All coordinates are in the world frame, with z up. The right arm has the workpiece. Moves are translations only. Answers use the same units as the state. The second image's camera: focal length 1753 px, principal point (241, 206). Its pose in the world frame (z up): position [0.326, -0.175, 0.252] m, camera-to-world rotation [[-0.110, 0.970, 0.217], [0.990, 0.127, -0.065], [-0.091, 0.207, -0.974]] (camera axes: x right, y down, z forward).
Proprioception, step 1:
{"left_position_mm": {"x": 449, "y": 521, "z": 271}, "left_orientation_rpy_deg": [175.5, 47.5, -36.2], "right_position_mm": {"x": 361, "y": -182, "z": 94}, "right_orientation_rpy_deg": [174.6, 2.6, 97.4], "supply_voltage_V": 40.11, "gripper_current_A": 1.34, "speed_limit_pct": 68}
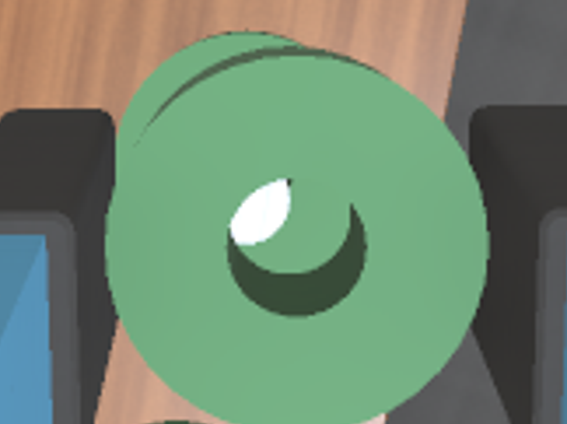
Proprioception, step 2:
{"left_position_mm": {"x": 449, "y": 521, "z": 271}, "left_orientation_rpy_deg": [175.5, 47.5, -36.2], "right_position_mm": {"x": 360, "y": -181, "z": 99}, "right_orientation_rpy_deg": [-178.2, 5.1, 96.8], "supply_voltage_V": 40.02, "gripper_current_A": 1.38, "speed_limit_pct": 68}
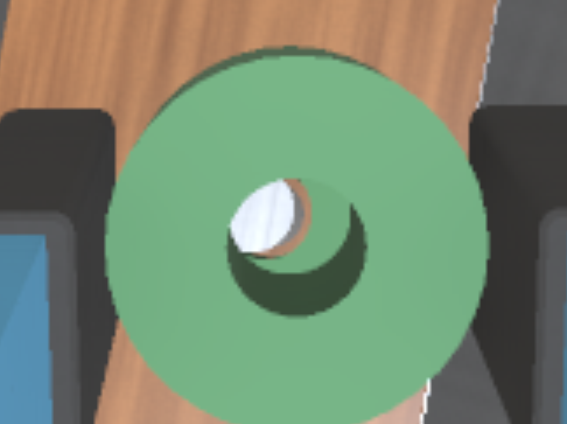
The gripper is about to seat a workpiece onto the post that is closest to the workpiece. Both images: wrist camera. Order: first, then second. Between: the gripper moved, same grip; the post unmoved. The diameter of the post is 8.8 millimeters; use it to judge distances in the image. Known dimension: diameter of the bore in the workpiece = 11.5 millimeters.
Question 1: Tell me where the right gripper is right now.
{"x": 360, "y": -181, "z": 99}
